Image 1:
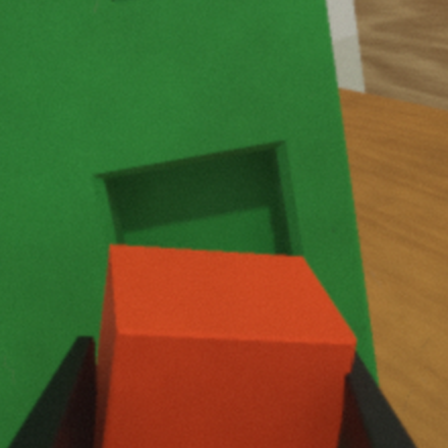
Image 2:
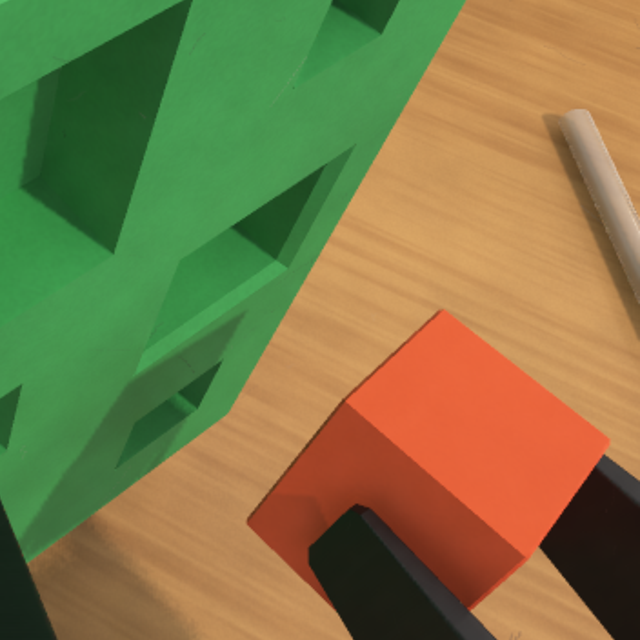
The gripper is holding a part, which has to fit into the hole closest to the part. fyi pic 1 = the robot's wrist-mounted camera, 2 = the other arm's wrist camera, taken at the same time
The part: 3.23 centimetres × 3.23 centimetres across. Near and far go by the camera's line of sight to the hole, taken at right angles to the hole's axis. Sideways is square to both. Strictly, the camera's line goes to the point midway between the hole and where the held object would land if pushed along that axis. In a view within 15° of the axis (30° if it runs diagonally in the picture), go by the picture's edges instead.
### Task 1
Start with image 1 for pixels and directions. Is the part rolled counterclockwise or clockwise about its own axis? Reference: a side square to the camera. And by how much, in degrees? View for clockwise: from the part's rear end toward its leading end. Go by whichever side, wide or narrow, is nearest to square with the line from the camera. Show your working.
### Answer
Across its leading end, its midline runs from (102,336) to (285,344)
Square to the camera, that would run from (104,367) to (284,313)
So it's rolled about 21° clockwise
Answer: Clockwise, 21°
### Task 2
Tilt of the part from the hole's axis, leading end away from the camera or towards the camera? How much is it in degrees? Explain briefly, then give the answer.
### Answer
If it were straight, the part would be seen about 30° from end-on
It's seen about 30° from end-on
Its rear end leans 30 - 30 = 0°
Answer: 0°
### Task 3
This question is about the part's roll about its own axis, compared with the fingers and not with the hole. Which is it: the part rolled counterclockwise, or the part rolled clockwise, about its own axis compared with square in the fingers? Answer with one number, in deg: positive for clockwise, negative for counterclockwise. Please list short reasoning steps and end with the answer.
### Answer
Across its leading end, its midline runs from (102,336) to (285,344)
Square in the fingers, that would run from (101,347) to (286,333)
So it's rolled about 8° clockwise
Answer: 8
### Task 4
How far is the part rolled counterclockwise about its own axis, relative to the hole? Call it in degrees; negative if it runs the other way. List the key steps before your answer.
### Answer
Across its leading end, its midline runs from (102,336) to (285,344)
Matched to the hole, that would run from (103,362) to (285,318)
So it's rolled about 17° clockwise
Answer: -17
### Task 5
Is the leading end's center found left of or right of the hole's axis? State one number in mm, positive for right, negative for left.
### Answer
-3.4
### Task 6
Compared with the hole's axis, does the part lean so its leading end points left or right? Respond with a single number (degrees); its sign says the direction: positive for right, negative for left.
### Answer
-6
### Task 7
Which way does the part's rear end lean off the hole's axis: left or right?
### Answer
Right
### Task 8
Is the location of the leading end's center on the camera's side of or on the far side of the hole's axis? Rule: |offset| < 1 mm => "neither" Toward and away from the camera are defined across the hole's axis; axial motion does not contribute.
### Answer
Far side
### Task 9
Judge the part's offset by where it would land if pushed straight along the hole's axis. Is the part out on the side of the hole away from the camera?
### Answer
Yes
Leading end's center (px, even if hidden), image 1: (195,340)
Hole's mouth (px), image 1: (205,247)
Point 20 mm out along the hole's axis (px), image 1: (211,295)
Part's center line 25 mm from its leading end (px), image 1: (219,430)
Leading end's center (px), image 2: (342,414)
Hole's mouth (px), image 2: (240,264)
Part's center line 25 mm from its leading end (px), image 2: (484,537)
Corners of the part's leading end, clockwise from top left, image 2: (342,399), (438,310), (343,426), (246,518)
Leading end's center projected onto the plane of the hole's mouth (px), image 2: (219,287)
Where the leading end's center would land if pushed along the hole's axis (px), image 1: (190,268)
